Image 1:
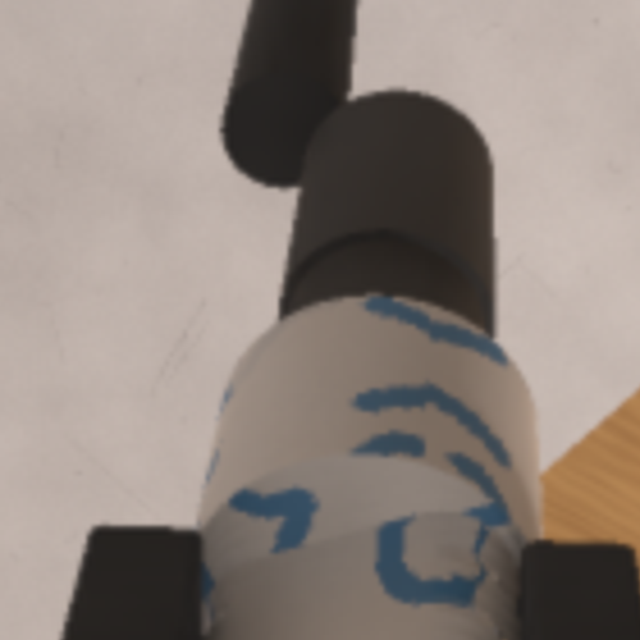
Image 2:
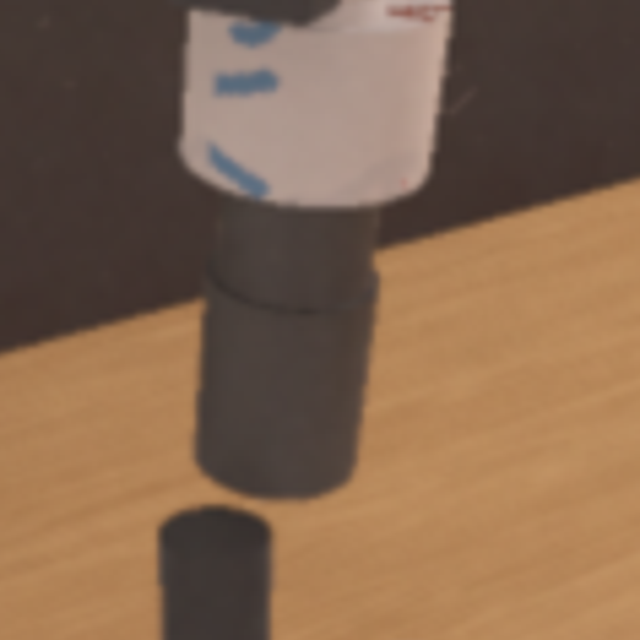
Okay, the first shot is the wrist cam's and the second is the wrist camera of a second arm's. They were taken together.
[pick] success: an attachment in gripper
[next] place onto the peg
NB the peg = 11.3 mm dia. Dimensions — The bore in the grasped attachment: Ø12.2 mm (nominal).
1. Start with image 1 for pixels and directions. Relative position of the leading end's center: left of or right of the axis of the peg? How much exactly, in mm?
10 mm right
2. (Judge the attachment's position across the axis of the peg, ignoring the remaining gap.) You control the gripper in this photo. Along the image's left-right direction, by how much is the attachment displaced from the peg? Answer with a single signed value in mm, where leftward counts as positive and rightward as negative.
-10 mm
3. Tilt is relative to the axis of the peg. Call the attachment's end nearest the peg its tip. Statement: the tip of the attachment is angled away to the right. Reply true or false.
true
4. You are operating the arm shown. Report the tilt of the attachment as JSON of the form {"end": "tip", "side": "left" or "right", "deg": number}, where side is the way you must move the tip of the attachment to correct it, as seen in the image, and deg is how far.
{"end": "tip", "side": "left", "deg": 2}
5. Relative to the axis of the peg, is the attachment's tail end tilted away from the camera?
Yes
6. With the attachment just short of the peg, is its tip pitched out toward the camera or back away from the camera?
Out toward the camera
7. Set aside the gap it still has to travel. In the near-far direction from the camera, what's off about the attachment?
It's too far from the camera.
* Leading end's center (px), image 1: (398, 171)
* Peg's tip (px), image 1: (284, 130)
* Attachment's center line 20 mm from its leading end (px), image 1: (386, 320)
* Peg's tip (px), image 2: (215, 532)
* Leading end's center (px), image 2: (274, 459)
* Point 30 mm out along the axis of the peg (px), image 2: (214, 236)
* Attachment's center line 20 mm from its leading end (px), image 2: (292, 276)
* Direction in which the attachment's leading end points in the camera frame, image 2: [-0.06, 0.80, 0.59]
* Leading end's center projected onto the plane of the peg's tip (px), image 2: (274, 490)
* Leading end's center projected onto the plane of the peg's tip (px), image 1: (398, 152)
